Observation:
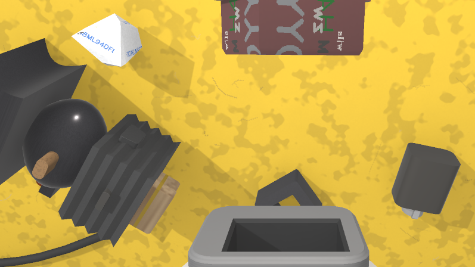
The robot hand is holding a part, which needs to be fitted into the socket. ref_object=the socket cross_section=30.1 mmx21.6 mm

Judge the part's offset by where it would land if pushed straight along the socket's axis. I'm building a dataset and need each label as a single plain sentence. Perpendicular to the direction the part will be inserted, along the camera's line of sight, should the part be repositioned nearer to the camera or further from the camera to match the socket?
It should be repositioned further from the camera.
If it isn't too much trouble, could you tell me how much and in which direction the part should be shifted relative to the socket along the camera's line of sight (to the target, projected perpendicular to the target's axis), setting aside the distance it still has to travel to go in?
1.7 mm away from the camera
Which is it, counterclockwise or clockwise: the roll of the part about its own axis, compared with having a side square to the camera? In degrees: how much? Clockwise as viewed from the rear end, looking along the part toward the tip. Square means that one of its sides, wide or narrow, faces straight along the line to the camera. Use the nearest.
Counterclockwise, 31.4°
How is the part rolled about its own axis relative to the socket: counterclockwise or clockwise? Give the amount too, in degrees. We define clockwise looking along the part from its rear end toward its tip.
Counterclockwise, 31.3°
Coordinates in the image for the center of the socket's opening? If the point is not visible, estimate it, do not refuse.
(286, 233)
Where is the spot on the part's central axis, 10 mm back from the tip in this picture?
(292, 11)
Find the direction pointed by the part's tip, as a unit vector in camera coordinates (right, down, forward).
[-0.01, 0.97, 0.25]
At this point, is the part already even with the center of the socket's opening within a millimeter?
No
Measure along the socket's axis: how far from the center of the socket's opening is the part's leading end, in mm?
47.5 mm
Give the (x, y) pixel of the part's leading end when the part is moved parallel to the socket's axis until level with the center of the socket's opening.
(291, 236)
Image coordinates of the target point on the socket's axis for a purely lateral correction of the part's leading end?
(285, 54)
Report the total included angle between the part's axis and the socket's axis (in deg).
0.5°
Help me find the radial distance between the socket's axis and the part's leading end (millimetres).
2.3 mm
